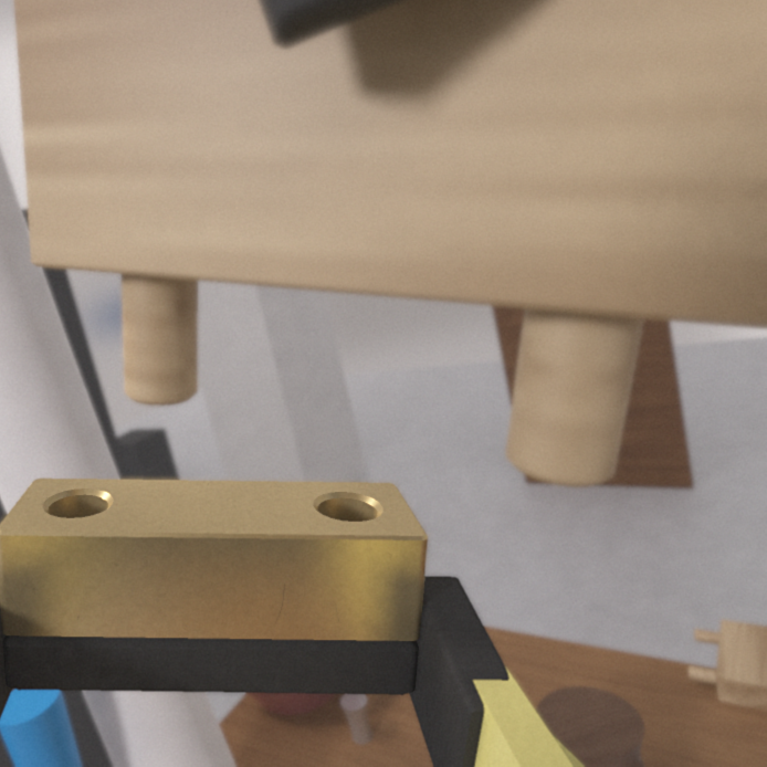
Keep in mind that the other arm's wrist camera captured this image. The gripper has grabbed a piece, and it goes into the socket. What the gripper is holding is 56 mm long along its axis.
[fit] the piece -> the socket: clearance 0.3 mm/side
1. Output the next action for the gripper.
Tilt the piece's rear end 3 deg further from the camera, pivoting on its leading end. Roll it 27 deg anticlockwise, as seen from its rear end. Shift the piece 12.8 mm to the left and 24.6 mm further from the camera. Then push it straight in.

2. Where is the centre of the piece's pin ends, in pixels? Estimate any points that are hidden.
[331, 427]

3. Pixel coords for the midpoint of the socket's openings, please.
[212, 504]

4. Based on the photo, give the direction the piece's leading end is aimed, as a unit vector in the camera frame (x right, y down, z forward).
[-0.01, 0.96, 0.26]

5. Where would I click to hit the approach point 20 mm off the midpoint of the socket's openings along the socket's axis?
[213, 361]

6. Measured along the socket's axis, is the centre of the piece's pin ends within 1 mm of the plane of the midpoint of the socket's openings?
No

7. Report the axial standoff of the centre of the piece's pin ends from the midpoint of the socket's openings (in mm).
19.5 mm

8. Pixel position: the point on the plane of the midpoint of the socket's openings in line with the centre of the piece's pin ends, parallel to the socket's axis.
[321, 616]

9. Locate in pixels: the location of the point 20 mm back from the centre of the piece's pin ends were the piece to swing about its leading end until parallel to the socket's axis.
[342, 201]
